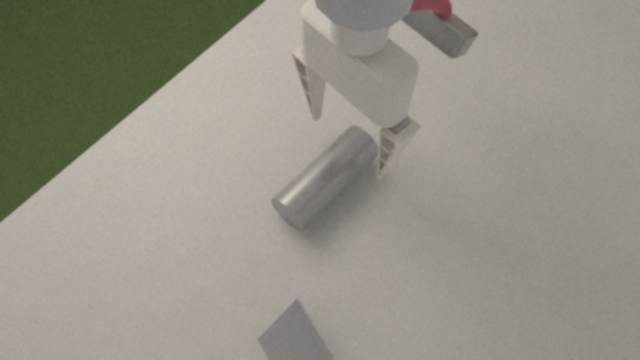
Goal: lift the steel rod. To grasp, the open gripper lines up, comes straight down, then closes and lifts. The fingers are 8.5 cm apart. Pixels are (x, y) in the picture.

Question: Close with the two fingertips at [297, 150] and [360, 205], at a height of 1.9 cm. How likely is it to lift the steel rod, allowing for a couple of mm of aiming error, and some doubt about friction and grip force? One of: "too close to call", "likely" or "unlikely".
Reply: likely
